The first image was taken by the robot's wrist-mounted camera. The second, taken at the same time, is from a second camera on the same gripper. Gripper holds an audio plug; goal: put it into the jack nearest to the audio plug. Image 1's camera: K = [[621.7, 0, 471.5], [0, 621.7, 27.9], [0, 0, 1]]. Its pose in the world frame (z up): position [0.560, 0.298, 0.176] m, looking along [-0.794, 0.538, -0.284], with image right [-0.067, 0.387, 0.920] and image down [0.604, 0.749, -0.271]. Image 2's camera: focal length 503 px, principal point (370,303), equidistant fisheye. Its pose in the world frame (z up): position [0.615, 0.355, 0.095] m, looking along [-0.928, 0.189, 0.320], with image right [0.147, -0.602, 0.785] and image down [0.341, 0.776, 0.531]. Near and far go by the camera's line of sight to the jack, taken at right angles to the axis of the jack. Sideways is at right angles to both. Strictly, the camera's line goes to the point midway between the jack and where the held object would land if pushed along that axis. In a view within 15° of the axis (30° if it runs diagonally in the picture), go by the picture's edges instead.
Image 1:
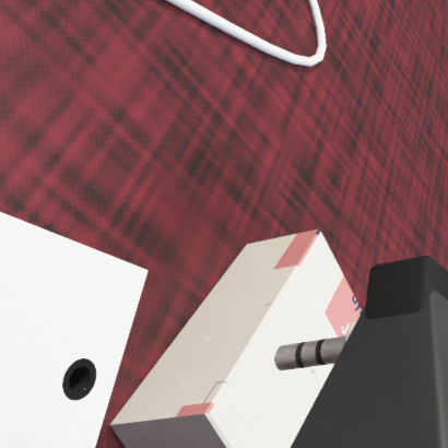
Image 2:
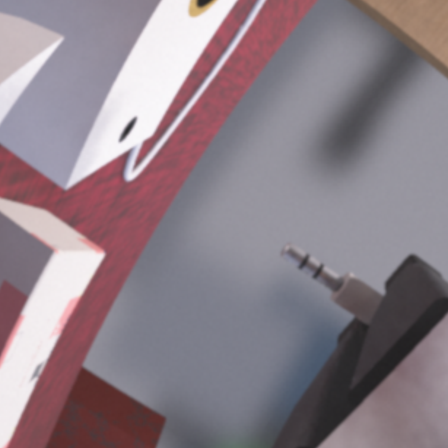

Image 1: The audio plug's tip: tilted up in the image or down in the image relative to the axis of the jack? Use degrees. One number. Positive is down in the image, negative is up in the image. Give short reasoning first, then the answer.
Tip at (279,358)
10 mm back along its center line: (335,350)
If it were straight, that would be at (335,350)
The difference has a component of 0.0 px down in the image
At about 7.46 px/mm, that's 0.0 / 7.46 = 0.0 mm
Its tail end leans asin(0.0 / 10) = 0° that way
So: 0
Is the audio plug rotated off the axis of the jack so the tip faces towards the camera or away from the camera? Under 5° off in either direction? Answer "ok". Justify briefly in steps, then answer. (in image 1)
If it were straight, the audio plug would be seen about 53° from end-on
It's seen about 53° from end-on
Its tail end leans 53 - 53 = 0°
So: ok
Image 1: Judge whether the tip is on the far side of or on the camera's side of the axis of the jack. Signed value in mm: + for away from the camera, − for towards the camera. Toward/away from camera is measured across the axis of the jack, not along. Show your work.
Image 1: tip at (279,358), jack at (79,379)
Image 2: tip at (284,248), jack at (127,129)
Let g be the gap along the axis, d the offset away from image 1's camera, and s the offset downward in image 1
s ≈ 1.2 mm
In image 1 it looks 26.3 mm out along the axis: 0.63 g + 0.78 d - 0.01 s = 26.3
In image 2 it looks 38.3 mm out along the axis: 0.96 g + 0.17 d - 0.2 s = 38.3
Solving: g = 39.9 mm, d = 1.5 mm
So: 1.5
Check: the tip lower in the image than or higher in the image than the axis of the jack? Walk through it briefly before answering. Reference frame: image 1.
Tip at (279,358), jack at (79,379)
Gap along the axis ≈ 39.7 mm
Pushed straight in, it lands at (87,386)
Its miss has a component of 8.3 px down in the image
Scale that way ≈ 6.68 px/mm
Offset = 8.3 / 6.68 = 1.2 mm
So: lower
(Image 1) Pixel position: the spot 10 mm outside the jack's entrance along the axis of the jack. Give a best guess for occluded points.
(124,372)
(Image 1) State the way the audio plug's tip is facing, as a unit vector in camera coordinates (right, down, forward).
[-0.92, 0.27, 0.28]
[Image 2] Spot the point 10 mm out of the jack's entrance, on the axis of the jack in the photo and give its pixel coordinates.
(167,156)
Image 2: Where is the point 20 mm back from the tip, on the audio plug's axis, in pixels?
(363,301)
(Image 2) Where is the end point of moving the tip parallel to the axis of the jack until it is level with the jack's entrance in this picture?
(122,138)
